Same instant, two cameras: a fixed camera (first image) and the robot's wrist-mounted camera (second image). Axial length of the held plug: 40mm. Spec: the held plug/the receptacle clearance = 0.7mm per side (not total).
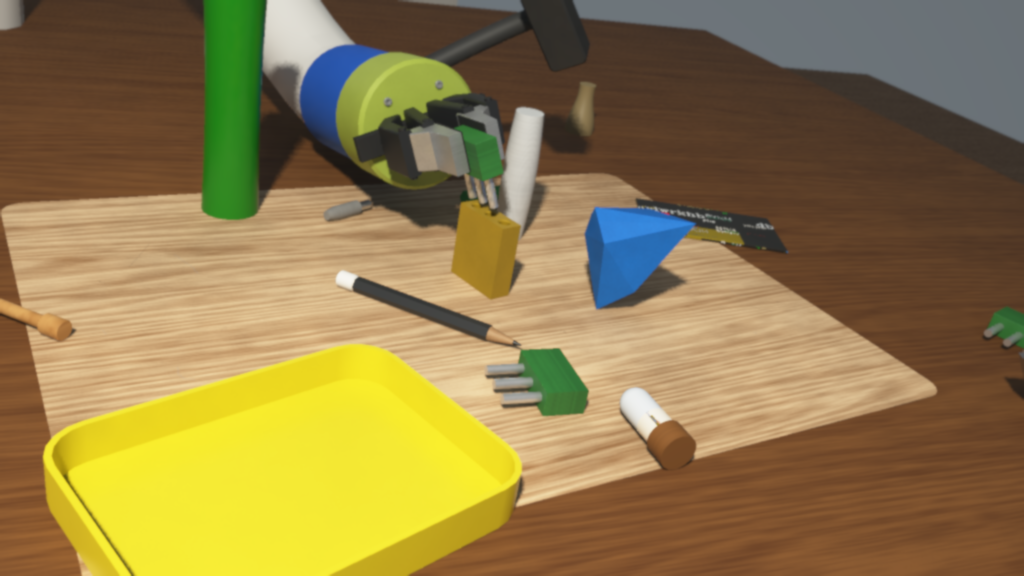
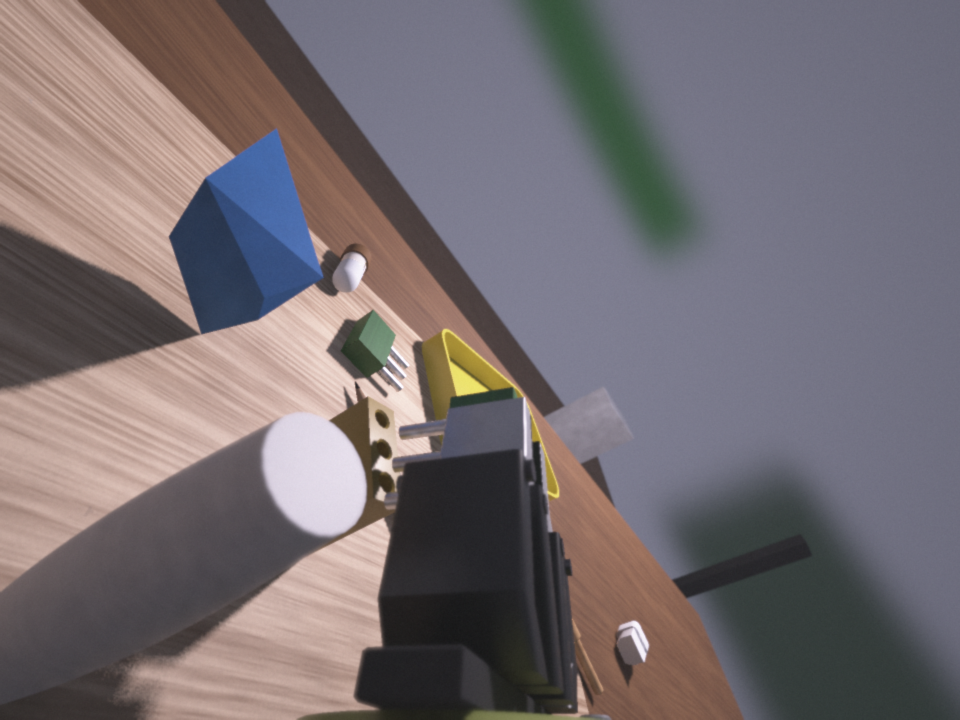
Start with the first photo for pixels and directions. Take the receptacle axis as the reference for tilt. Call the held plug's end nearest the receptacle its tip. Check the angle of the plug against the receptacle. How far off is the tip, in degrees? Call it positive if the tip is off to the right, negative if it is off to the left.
+19.9°
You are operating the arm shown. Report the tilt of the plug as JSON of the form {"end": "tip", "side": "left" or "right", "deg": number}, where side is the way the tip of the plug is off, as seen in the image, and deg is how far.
{"end": "tip", "side": "right", "deg": 19.9}
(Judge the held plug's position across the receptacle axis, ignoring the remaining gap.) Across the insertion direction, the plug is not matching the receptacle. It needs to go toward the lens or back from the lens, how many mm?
Toward the lens, 6.0 mm.
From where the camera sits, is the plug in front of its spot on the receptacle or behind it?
behind
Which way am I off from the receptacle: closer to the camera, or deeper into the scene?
Deeper into the scene.
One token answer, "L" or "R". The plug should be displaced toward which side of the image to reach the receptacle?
R
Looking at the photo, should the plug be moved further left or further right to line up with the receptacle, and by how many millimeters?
Further right, 5.0 mm
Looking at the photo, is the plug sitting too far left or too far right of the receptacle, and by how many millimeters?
Too far left, 5.0 mm
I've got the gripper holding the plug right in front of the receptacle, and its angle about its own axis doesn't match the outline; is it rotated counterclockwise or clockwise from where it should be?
It's rotated 9.2° clockwise from where it should be.
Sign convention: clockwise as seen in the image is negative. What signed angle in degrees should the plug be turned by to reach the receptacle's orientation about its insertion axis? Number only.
9.2
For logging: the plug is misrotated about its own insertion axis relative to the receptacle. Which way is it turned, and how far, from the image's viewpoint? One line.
clockwise 9.2 degrees
